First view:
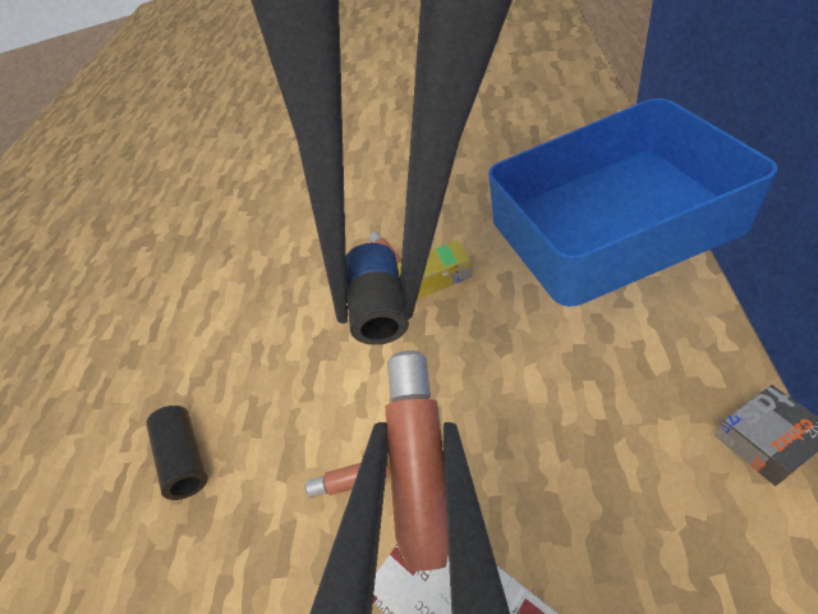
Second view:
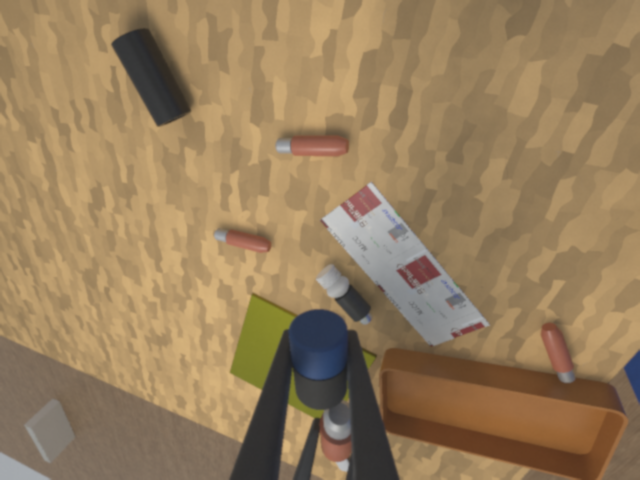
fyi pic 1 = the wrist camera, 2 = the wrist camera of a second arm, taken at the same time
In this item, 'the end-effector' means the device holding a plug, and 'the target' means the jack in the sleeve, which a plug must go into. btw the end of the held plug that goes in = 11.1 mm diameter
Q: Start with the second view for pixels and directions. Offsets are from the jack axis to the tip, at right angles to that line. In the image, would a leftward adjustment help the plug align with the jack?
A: Yes

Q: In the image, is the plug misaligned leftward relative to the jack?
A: No

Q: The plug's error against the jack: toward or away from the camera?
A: Toward

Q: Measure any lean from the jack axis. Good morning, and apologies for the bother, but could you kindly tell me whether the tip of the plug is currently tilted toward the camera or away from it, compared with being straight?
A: Toward
